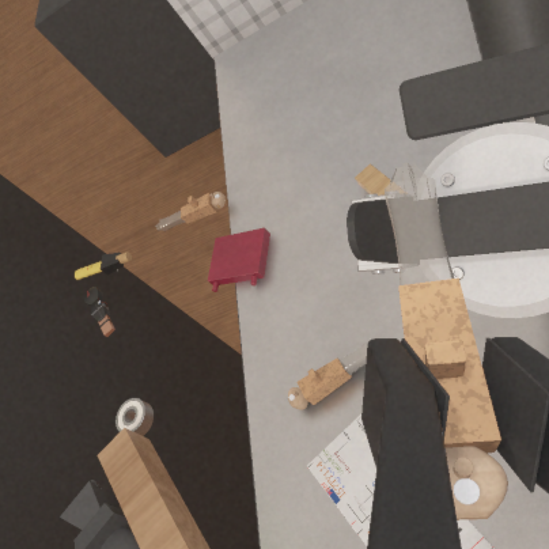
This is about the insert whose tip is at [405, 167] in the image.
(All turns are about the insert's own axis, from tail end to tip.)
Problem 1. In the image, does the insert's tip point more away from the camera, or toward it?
away
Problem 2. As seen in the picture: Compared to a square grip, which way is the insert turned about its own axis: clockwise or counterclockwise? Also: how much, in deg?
counterclockwise, 19 deg
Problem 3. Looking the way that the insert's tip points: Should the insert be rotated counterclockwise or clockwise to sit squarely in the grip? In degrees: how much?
clockwise, 19 deg
